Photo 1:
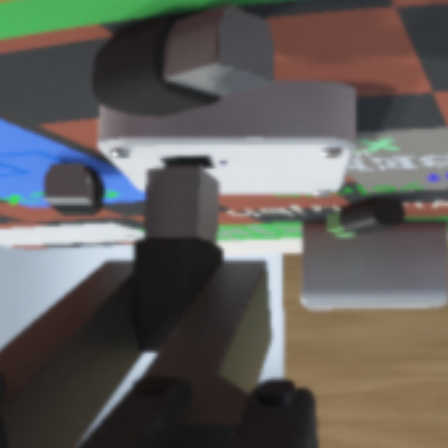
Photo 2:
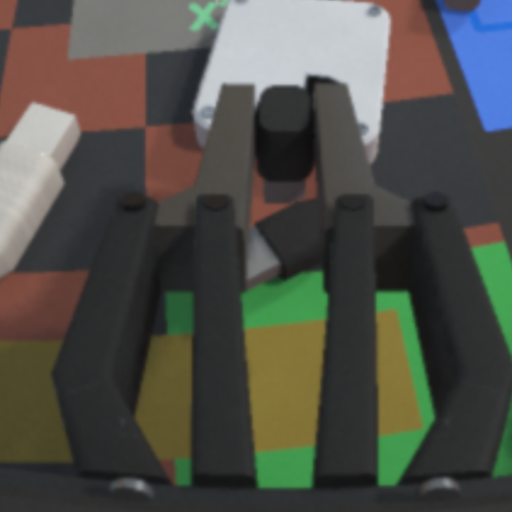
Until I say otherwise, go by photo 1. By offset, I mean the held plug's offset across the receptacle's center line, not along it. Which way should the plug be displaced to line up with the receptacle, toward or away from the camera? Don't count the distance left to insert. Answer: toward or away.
away
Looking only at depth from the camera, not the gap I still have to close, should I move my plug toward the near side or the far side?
Toward the far side.
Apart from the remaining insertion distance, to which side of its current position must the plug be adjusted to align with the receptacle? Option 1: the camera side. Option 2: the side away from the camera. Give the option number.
2
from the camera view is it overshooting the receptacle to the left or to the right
to the left
